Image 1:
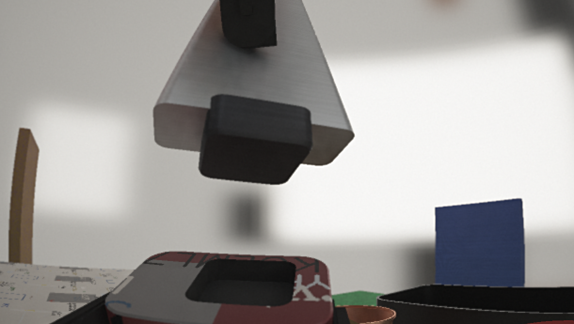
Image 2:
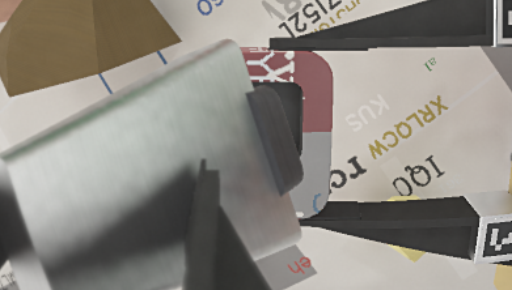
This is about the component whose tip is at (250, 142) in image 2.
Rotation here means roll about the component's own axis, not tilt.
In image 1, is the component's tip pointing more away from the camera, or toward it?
toward
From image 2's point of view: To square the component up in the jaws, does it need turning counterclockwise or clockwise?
clockwise
